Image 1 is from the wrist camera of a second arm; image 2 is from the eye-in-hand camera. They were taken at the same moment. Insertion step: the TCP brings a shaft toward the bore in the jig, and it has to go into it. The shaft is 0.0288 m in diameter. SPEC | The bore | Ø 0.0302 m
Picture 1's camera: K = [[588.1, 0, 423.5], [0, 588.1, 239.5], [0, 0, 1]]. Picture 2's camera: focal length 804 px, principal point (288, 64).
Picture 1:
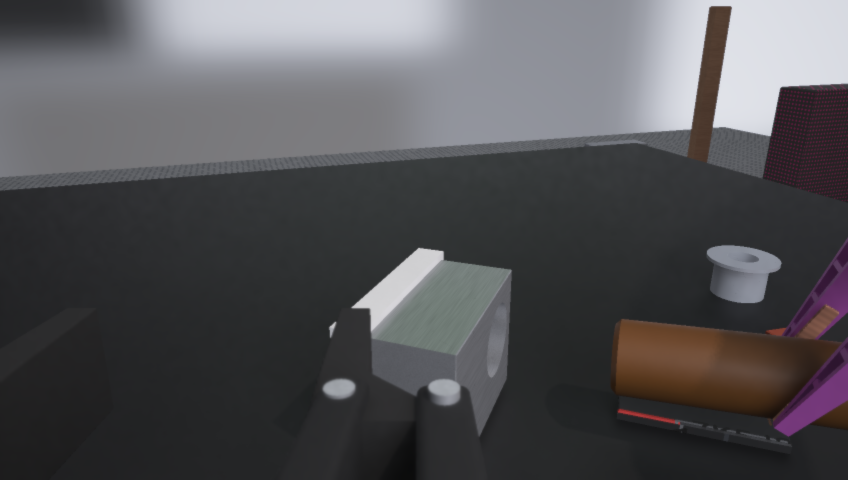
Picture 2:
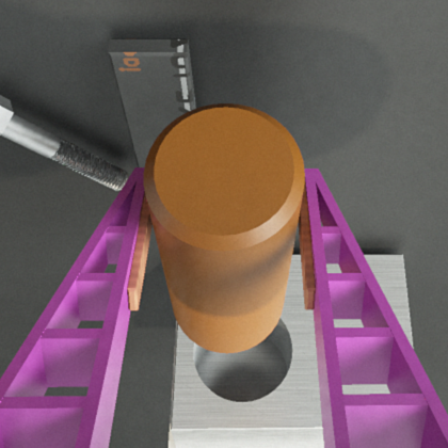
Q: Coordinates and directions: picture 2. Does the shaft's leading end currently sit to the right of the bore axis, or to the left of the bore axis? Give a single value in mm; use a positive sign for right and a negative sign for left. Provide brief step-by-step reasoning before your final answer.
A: Tip at (228, 297), bore at (243, 350)
Gap along the axis ≈ 44.7 mm
Pushed straight in, it lands at (229, 349)
Its miss has a component of 13.3 px left
Scale that way ≈ 3.3 px/mm
Offset = 13.3 / 3.3 = 4.0 mm
Final answer: -4.0
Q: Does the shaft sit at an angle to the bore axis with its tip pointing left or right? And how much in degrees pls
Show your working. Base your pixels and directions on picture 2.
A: Tip at (228, 297)
50 mm back along its center line: (226, 227)
If it were straight, that would be at (226, 212)
The difference has a component of 0.2 px right
At about 4.83 px/mm, that's 0.2 / 4.83 = 0.0 mm
Its tail end leans asin(0.0 / 50) = 0° that way
Final answer: 0°
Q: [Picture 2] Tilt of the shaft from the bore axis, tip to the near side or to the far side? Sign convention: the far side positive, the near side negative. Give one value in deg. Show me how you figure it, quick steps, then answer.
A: Tip at (228, 297)
50 mm back along its center line: (226, 227)
If it were straight, that would be at (226, 212)
The difference has a component of 14.1 px to the near side
At about 4.44 px/mm, that's 14.1 / 4.44 = 3.2 mm
Its tail end leans asin(3.2 / 50) = 4° that way, so its tip points to the far side
Final answer: 4
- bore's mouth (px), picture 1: (497, 339)
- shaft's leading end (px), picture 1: (613, 356)
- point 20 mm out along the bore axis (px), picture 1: (547, 348)
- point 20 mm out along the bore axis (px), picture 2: (243, 328)
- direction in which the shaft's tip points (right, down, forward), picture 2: [-0.05, 0.54, 0.84]
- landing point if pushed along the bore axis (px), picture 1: (499, 335)
